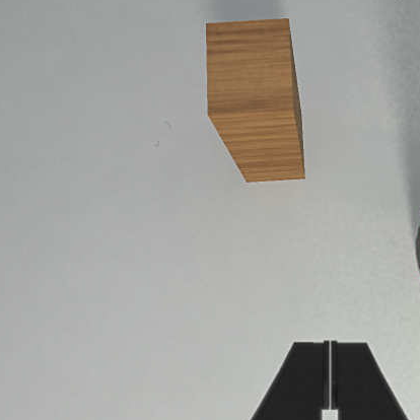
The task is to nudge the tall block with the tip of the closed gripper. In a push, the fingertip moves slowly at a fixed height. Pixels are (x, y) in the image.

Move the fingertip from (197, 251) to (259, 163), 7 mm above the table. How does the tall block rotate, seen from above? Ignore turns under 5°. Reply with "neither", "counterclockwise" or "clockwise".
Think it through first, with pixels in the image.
In the image, it goes mostly up.
The center of mass is at (264, 114). Projected to the push's height, it's at (273, 143).
The push's line passes through the center of mass.
Pushing up, through the center of mass, slides it with almost no turn.
Answer: neither
